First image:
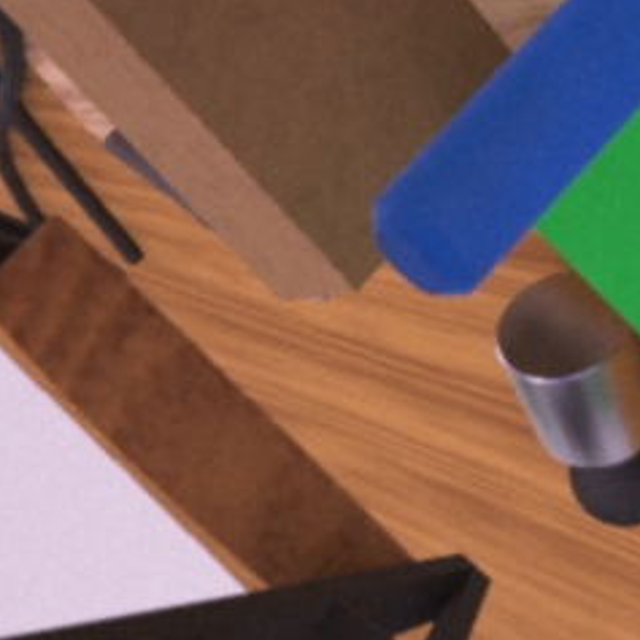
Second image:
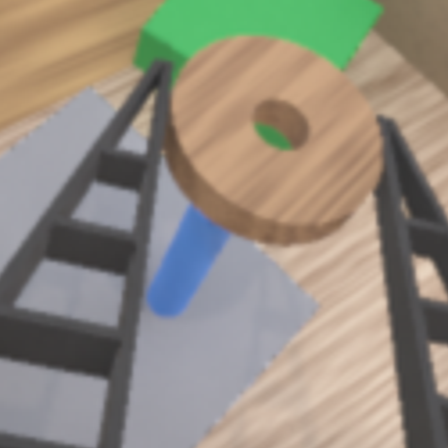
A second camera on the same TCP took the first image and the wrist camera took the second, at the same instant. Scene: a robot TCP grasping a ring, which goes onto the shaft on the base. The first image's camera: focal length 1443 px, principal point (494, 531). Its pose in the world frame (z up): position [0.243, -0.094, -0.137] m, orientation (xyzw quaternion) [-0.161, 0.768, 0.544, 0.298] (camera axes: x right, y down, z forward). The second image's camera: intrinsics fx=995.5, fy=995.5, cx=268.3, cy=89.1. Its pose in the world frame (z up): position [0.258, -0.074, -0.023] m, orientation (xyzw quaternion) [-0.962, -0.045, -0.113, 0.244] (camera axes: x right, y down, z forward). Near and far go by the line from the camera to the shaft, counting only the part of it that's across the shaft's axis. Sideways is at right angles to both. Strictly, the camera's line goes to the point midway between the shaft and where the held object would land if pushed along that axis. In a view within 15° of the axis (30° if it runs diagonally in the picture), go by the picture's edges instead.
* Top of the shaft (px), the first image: (408, 263)
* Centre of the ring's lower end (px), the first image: (246, 395)
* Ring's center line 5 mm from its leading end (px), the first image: (192, 450)
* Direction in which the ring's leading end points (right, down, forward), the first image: [0.70, -0.72, 0.04]
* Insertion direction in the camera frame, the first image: [0.63, -0.74, 0.23]
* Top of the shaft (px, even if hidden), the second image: (222, 197)
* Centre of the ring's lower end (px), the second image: (264, 149)
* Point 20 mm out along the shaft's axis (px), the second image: (250, 146)
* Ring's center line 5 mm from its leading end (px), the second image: (276, 131)
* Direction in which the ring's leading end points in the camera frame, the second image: [-0.35, 0.58, 0.74]
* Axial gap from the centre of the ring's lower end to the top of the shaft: 12.8 mm
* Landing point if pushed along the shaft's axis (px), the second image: (245, 181)
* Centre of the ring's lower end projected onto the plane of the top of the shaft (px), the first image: (373, 260)

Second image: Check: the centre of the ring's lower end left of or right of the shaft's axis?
Right

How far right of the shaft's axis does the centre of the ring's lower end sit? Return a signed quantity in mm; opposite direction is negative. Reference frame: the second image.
2.0

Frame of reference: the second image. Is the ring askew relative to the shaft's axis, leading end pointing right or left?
Left

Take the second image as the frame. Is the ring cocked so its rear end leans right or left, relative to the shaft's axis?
Right

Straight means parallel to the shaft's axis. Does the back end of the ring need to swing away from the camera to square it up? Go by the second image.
No

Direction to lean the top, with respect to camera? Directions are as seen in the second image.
Toward the camera.

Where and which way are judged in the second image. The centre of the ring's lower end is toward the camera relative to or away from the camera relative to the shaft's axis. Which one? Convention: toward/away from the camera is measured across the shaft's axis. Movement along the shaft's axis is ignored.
Away

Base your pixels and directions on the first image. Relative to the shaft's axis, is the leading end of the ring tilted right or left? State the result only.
Right

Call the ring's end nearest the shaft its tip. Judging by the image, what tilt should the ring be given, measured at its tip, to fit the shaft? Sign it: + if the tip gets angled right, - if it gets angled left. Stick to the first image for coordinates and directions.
-1.6°
